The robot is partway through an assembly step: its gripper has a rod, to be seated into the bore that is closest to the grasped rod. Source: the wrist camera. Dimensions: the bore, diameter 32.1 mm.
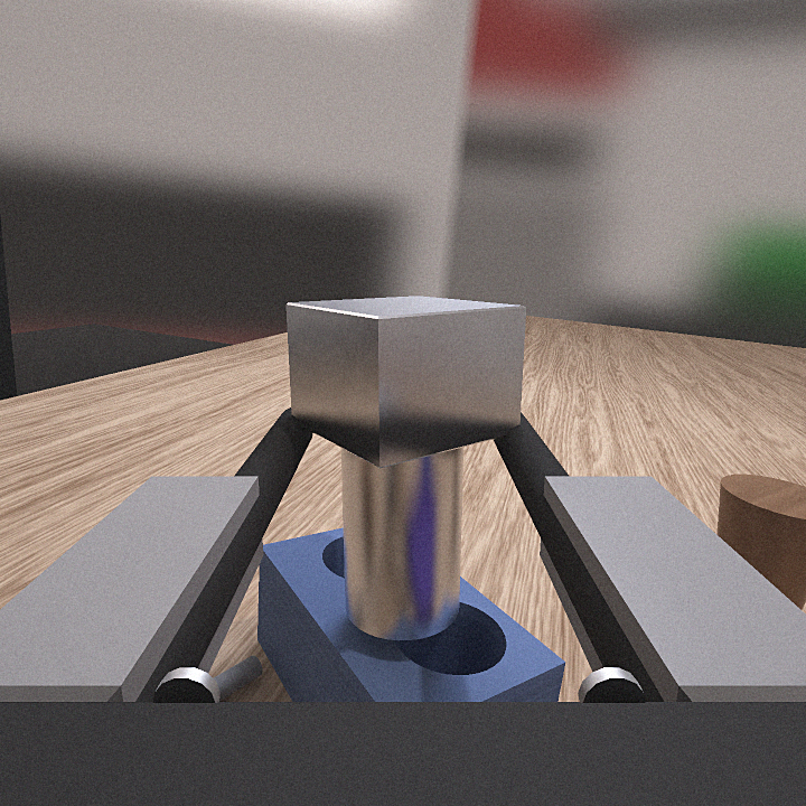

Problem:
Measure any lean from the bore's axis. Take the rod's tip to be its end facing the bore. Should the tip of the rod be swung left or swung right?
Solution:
It should be swung left.

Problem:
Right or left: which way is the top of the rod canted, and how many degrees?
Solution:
Left, 5.2 degrees

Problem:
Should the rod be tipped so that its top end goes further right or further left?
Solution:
right

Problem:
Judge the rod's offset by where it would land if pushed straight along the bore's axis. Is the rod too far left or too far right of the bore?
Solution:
left

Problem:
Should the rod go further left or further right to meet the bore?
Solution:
right
